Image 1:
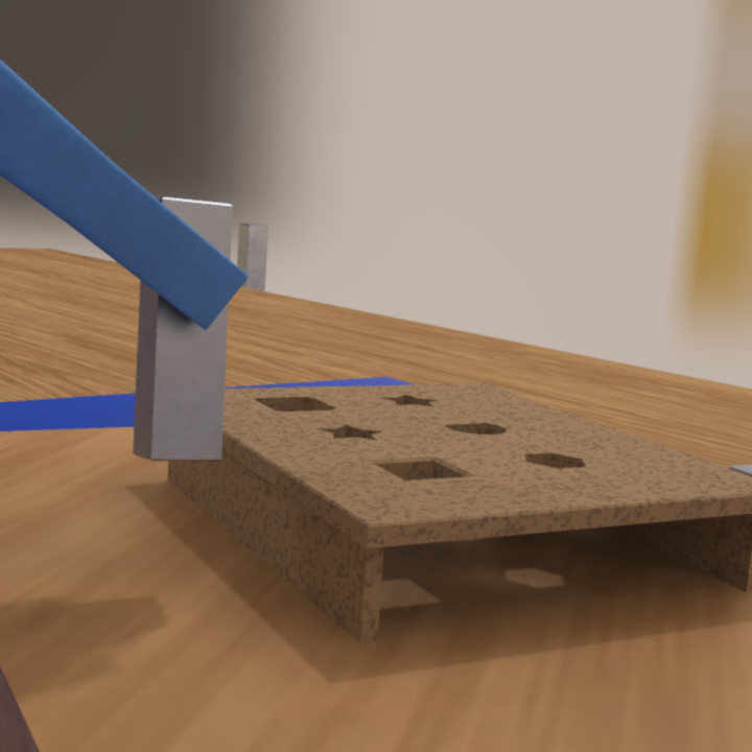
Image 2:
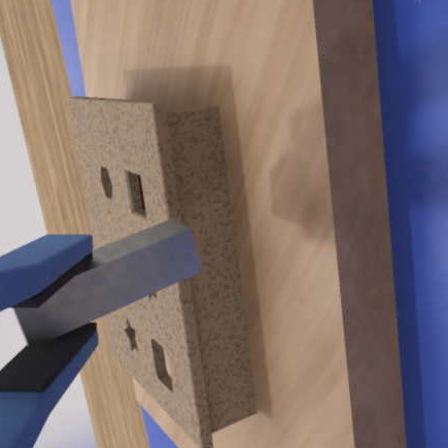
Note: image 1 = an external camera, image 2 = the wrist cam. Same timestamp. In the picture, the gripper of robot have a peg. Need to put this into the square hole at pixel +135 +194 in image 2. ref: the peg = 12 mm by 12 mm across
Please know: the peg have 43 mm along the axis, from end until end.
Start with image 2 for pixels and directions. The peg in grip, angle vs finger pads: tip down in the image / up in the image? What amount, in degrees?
Up, 15 degrees
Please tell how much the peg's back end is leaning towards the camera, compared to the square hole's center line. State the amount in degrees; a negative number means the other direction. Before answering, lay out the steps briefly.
If it were straight, the peg would be seen about 69° from end-on
It's seen about 75° from end-on
Its back end leans 75 - 69 = 6° farther from the camera, so its tip points closer to the camera
Final answer: -6
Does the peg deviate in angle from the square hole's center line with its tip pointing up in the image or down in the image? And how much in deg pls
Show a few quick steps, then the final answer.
Tip at [189, 243]
30 mm back along its center line: [72, 292]
If it were straight, that would be at [69, 275]
The difference has a component of 18.1 px down in the image
At about 4.27 px/mm, that's 18.1 / 4.27 = 4.2 mm
Its back end leans asin(4.2 / 30) = 8° that way, so its tip points up in the image
Final answer: Up, 8 degrees
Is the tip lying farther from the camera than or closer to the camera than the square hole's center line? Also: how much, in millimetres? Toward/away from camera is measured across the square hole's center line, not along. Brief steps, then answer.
Image 2: tip at [189, 243], square hole at [135, 194]
Image 1: tip at [176, 458], square hole at [421, 468]
Let g be the gap along the axis, d the offset away from image 2's camera, and s the offset downward in image 2
s ≈ 16.9 mm
In image 2 it looks -10.3 mm out along the axis: 0.95 g + 0.3 d - 0.01 s = -10.3
In image 1 it looks -41.4 mm across the axis (right is positive): 0.71 d - 0.71 s = -41.4
Solving: g = 2.4 mm, d = -41.4 mm
Final answer: Closer, 41.4 mm
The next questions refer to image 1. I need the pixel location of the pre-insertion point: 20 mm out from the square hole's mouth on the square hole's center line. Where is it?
[429, 360]
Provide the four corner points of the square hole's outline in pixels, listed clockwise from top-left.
[371, 460], [434, 457], [471, 475], [406, 479]
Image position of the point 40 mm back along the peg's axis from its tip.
[186, 222]
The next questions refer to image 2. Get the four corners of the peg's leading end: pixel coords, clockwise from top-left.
[174, 217], [191, 227], [204, 270], [186, 258]
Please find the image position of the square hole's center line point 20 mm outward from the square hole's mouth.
[70, 209]
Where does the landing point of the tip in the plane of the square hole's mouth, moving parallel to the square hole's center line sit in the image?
[197, 241]
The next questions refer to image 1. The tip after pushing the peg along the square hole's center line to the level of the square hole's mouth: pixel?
[175, 472]
